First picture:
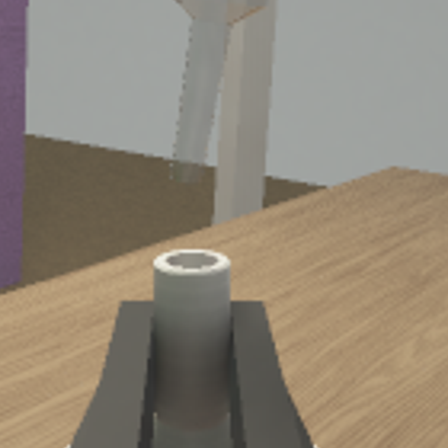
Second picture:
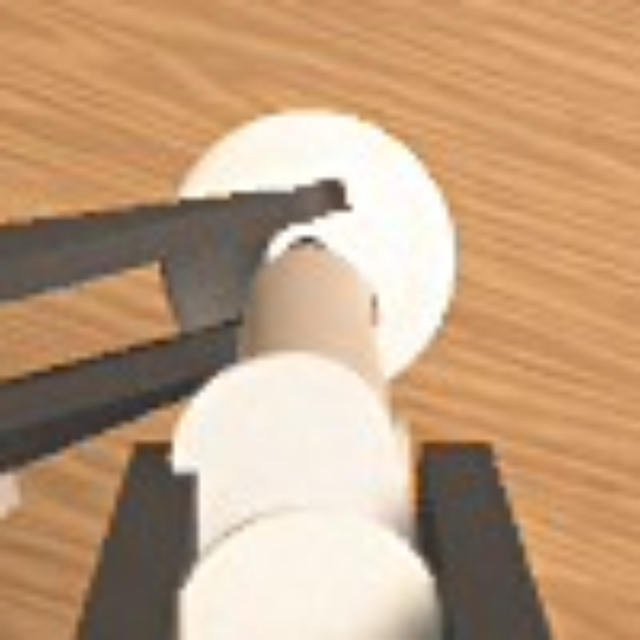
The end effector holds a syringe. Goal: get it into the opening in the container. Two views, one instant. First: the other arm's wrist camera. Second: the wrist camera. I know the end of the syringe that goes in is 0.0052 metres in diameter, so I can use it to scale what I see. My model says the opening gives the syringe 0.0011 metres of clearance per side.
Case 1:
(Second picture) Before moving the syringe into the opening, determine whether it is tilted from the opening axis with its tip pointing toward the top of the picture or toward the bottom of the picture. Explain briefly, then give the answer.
Tip at [308, 261]
50 mm back along its center line: [308, 373]
If it were straight, that would be at [309, 280]
The difference has a component of 92.9 px toward the bottom of the picture
At about 11.12 px/mm, that's 92.9 / 11.12 = 8.4 mm
Its tail end leans asin(8.4 / 50) = 10° that way, so its tip points toward the top of the picture
=> Up
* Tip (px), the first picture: [185, 179]
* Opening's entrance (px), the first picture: [192, 260]
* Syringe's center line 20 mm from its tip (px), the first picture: [210, 29]
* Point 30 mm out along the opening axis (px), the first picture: [192, 36]
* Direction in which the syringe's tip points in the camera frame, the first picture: [-0.16, 0.96, 0.24]
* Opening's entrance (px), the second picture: [306, 266]
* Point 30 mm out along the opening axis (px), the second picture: [306, 276]
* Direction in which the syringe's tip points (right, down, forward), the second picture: [0.03, -0.13, 0.99]
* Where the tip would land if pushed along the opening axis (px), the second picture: [308, 258]
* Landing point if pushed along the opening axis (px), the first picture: [185, 259]
